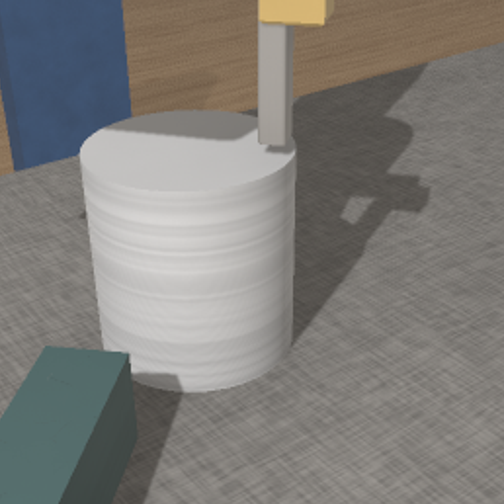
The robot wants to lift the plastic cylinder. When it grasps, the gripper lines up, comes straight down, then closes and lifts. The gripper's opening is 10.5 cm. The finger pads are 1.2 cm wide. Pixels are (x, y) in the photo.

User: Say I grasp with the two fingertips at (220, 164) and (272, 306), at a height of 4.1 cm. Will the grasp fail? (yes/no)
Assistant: no
